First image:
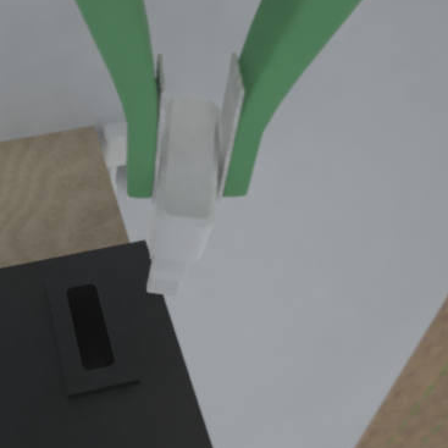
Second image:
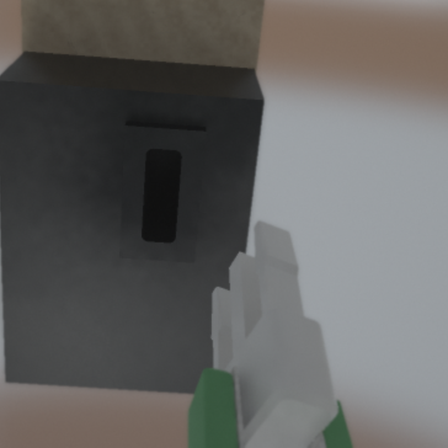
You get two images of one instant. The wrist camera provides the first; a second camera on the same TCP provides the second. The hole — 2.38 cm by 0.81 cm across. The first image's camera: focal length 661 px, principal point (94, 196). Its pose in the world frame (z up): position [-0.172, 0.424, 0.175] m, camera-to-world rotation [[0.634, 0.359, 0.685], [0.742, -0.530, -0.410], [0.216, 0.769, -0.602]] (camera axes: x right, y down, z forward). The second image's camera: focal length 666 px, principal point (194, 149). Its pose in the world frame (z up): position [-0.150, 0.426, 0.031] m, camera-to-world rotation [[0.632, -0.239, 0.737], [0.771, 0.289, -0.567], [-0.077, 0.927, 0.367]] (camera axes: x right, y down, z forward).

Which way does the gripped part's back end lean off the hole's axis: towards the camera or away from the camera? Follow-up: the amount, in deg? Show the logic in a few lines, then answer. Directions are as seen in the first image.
Tip at (165, 252)
30 mm back along its center line: (182, 186)
If it were straight, that would be at (175, 166)
The difference has a component of 18.8 px towards the camera
At about 4.06 px/mm, that's 18.8 / 4.06 = 4.6 mm
Its back end leans asin(4.6 / 30) = 9° that way, so its tip points away from the camera
So: 9° towards

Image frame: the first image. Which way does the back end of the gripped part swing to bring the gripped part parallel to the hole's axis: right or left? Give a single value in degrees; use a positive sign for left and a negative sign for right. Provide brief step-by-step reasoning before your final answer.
Tip at (165, 252)
30 mm back along its center line: (182, 186)
If it were straight, that would be at (175, 166)
The difference has a component of 6.5 px right
At about 5.3 px/mm, that's 6.5 / 5.3 = 1.2 mm
Its back end leans asin(1.2 / 30) = 2° that way, so its tip points left
So: 2

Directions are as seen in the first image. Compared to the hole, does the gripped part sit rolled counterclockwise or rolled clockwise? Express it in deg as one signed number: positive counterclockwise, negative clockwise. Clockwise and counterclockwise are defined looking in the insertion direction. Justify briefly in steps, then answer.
Across its tip, its midline runs from (150, 250) to (180, 254)
Matched to the hole, that would run from (150, 255) to (179, 249)
So it's rolled about 20° clockwise
So: -20

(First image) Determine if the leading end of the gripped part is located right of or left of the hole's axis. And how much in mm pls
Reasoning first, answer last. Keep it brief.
Tip at (165, 252), hole at (89, 325)
Gap along the axis ≈ 27.3 mm
Pushed straight in, it lands at (158, 309)
Its miss has a component of 68.4 px right
Scale that way ≈ 3.88 px/mm
Offset = 68.4 / 3.88 = 17.6 mm
So: 17.6 mm right

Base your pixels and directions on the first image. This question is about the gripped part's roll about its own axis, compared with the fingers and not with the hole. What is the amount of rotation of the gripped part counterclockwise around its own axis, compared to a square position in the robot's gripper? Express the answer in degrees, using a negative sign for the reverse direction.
-8

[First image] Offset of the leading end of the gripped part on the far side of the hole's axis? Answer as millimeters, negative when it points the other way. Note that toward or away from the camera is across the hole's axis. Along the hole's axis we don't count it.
5.3
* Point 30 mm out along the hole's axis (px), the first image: (86, 262)
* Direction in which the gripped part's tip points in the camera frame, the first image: [-0.01, 0.48, 0.88]
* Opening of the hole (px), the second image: (161, 197)
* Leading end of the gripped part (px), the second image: (250, 264)
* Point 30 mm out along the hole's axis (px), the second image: (153, 266)
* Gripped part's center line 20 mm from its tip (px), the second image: (256, 342)
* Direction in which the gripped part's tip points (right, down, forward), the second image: [0.02, -0.51, 0.86]
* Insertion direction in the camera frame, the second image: [0.00, -0.37, 0.93]
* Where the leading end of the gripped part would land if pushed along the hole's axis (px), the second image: (240, 201)
